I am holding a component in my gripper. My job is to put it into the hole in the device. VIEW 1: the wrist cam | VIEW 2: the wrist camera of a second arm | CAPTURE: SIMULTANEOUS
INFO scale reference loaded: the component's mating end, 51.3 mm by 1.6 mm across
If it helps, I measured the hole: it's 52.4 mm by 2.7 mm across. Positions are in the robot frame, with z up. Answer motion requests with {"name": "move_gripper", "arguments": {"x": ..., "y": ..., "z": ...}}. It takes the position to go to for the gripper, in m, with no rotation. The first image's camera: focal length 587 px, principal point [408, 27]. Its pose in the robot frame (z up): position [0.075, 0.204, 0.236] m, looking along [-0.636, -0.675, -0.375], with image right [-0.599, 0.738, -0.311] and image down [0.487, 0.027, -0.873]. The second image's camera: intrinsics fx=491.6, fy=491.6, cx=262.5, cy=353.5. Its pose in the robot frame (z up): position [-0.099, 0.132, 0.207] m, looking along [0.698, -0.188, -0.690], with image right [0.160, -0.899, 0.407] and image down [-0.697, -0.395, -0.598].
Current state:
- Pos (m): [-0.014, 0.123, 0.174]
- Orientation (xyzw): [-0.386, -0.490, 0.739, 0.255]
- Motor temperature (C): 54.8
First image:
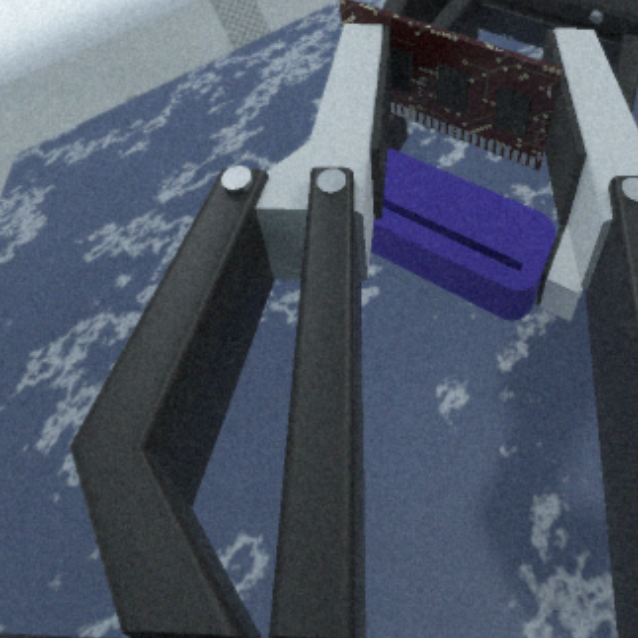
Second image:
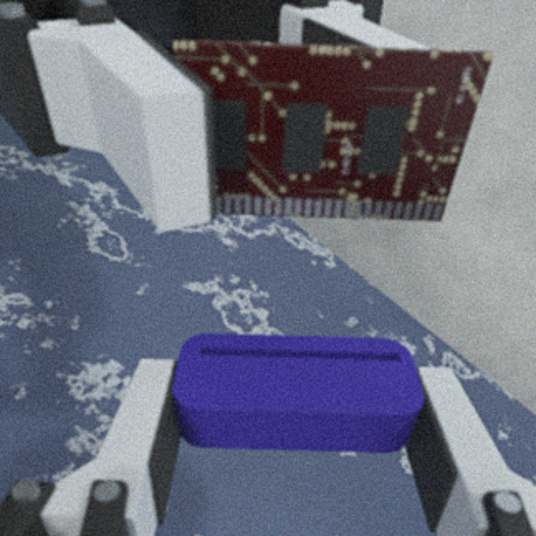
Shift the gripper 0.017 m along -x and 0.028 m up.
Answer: {"name": "move_gripper", "arguments": {"x": -0.031, "y": 0.123, "z": 0.202}}
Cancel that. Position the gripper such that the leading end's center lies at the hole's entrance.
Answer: {"name": "move_gripper", "arguments": {"x": -0.014, "y": 0.107, "z": 0.137}}
